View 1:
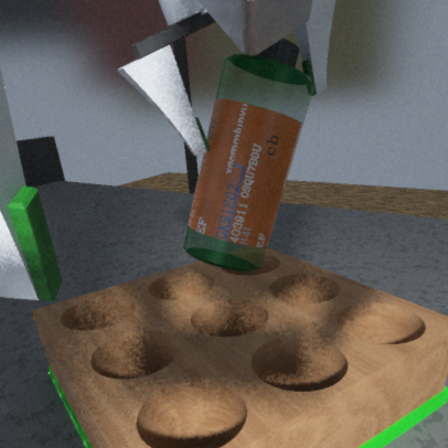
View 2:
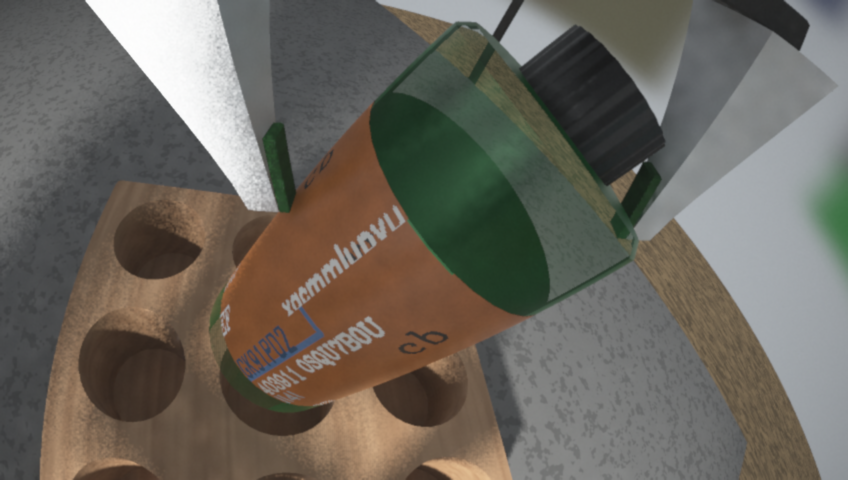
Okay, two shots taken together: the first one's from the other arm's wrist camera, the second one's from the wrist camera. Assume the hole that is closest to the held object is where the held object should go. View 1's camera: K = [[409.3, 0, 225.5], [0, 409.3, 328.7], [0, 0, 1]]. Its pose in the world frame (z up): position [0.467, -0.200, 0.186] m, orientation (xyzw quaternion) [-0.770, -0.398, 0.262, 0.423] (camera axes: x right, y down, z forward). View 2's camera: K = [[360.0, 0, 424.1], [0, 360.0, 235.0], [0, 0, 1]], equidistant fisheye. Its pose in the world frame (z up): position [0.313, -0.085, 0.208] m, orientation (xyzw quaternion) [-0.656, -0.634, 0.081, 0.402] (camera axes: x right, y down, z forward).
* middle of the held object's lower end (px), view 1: (221, 259)
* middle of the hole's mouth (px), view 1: (229, 316)
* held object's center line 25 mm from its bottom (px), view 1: (232, 218)
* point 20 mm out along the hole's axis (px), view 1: (227, 289)
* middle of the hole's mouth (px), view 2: (279, 376)
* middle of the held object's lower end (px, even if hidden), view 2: (278, 339)
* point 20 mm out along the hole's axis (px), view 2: (282, 360)
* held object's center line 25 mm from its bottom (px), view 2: (315, 312)
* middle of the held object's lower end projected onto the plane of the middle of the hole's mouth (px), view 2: (272, 377)
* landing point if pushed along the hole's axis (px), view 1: (226, 318)

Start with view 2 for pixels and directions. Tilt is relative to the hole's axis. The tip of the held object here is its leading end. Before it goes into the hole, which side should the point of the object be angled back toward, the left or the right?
It should be angled back toward the right.

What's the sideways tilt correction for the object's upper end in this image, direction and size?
Left, 20.0°

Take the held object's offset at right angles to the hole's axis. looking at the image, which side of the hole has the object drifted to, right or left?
left

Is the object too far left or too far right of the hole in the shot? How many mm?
Left, 2.6 mm

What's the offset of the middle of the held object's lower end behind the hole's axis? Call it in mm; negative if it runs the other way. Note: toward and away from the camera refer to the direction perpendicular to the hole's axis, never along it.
-0.9

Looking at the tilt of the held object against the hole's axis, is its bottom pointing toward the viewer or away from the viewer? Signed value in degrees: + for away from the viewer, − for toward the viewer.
-0.5
